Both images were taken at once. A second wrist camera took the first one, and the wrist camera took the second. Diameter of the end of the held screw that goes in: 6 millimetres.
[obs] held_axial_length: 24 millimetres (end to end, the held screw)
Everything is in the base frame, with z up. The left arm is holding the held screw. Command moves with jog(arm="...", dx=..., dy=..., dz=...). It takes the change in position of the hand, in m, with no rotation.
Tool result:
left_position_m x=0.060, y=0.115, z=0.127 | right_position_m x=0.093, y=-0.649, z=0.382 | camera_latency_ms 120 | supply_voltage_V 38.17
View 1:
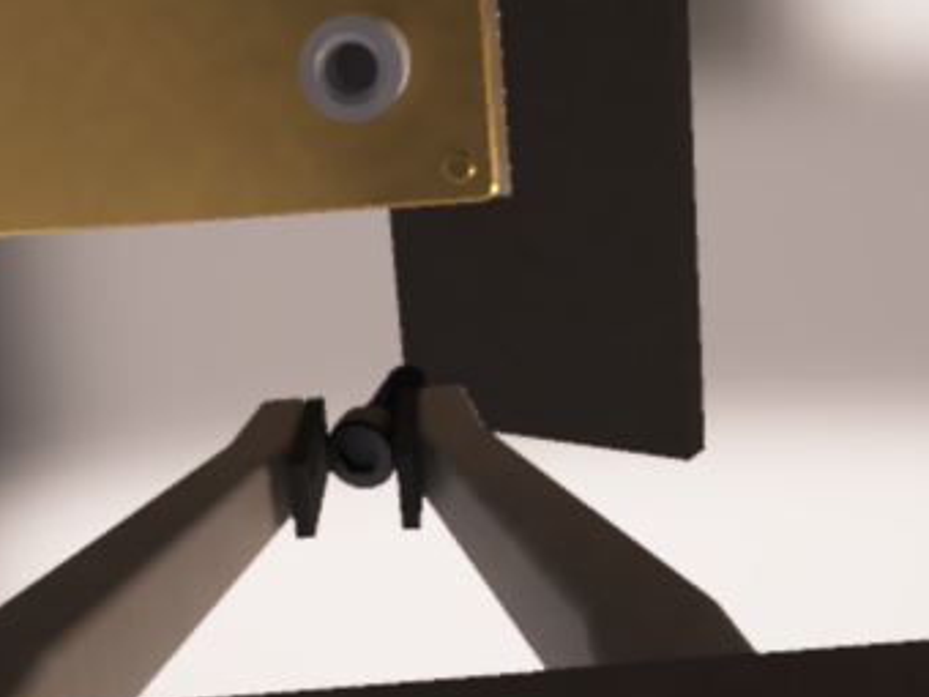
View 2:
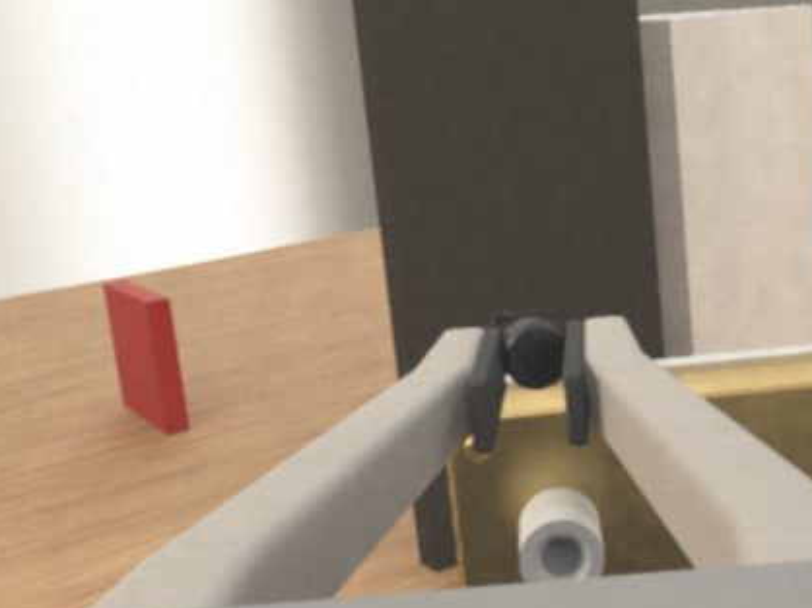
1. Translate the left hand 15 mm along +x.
jog(arm="left", dx=0.015, dy=0.000, dz=0.000)
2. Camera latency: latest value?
120 ms
